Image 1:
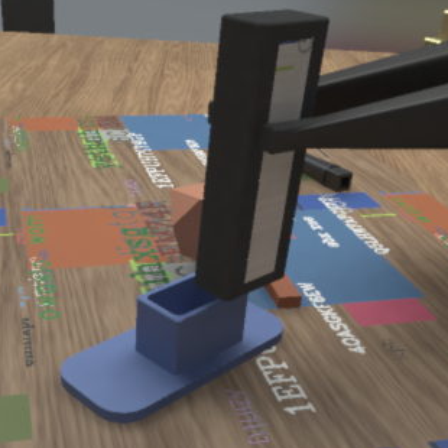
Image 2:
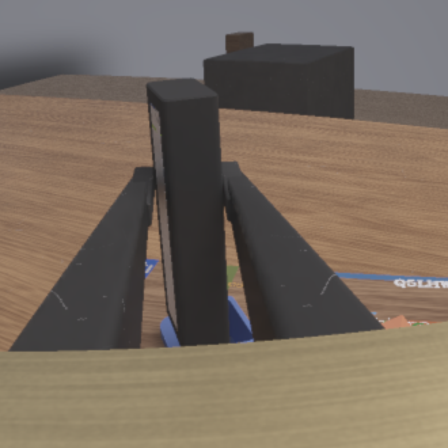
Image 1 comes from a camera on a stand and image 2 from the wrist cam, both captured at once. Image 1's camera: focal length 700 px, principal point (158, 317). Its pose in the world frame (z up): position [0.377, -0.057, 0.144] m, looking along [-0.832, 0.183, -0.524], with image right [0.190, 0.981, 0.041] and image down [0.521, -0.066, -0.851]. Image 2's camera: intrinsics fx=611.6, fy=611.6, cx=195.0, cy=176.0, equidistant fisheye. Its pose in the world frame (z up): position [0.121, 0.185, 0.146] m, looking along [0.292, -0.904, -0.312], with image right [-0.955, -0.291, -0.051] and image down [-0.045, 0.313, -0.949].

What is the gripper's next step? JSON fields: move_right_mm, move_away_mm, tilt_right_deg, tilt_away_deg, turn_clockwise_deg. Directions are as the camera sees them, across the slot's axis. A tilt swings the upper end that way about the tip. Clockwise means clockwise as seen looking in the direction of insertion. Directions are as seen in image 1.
{"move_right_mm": -15.1, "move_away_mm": -0.5, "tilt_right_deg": -1, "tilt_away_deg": 0, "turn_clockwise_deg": -1}
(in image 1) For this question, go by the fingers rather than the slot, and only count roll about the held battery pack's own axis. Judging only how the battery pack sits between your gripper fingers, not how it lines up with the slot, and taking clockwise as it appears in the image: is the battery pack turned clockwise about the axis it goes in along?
No
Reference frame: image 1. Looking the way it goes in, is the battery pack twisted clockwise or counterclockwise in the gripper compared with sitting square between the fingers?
It's twisted counterclockwise in the gripper.
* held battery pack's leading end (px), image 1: (239, 280)
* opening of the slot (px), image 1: (193, 292)
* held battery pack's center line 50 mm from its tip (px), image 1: (260, 134)
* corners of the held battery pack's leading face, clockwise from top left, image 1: (193, 284), (252, 261), (284, 277), (225, 302)
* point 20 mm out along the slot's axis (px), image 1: (197, 239)
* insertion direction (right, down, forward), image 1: [-0.04, 0.85, 0.52]
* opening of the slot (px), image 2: (219, 321)
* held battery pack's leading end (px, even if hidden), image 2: (196, 327)
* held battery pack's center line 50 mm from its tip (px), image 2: (187, 193)
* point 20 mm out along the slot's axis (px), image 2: (217, 274)
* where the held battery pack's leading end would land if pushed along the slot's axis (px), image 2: (197, 341)
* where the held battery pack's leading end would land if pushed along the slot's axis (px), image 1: (237, 295)
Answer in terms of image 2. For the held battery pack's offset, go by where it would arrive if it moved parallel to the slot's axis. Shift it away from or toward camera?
Away
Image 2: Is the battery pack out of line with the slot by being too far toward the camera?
Yes
